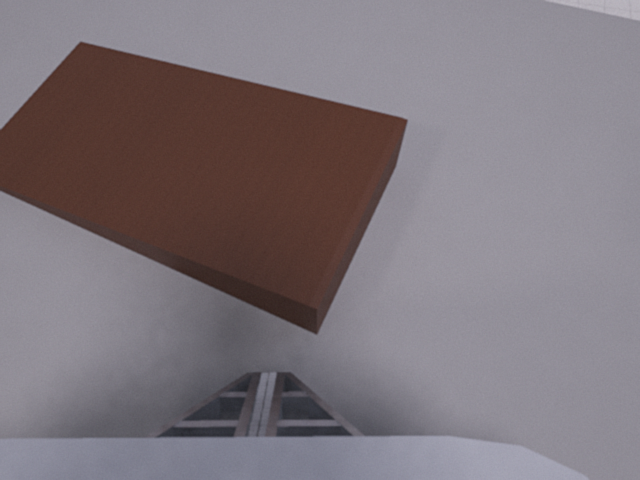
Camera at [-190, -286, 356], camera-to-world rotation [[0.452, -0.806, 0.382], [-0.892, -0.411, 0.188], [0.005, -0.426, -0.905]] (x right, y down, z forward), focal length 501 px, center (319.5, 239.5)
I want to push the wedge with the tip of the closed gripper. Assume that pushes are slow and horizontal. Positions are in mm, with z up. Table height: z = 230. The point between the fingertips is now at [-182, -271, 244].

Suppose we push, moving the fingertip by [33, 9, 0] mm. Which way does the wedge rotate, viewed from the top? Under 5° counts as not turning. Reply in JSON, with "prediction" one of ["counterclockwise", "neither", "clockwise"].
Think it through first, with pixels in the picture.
The push goes from [270, 403] to [304, 260].
In the picture, it goes mostly up.
The center of mass is at [222, 175]. Projected to the push's height, it's at [217, 161].
The push's line passes right of the center of mass.
Pushing up, right of the center of mass, turns it counterclockwise.
Answer: {"prediction": "counterclockwise"}

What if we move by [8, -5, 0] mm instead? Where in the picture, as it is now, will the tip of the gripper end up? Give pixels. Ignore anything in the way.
[306, 380]

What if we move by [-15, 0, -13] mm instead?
[242, 471]
